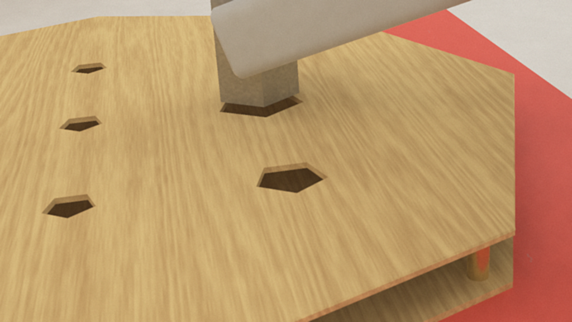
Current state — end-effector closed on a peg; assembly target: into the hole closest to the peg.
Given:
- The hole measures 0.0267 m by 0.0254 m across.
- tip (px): (258, 93)
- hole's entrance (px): (259, 102)
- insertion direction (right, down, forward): [0.07, 0.91, 0.40]
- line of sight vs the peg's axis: 71°
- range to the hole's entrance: 28.0 cm
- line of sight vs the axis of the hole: 70°
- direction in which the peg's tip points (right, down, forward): [0.07, 0.91, 0.40]
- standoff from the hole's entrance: 1.7 mm
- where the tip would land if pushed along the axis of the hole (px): (259, 98)

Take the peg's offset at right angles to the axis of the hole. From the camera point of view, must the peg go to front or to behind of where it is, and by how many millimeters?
To front, 3.8 mm

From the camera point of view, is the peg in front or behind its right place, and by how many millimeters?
Behind, 3.8 mm

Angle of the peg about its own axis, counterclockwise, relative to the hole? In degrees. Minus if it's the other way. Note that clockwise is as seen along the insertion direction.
0

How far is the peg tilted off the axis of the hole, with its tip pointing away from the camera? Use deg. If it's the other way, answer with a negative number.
0
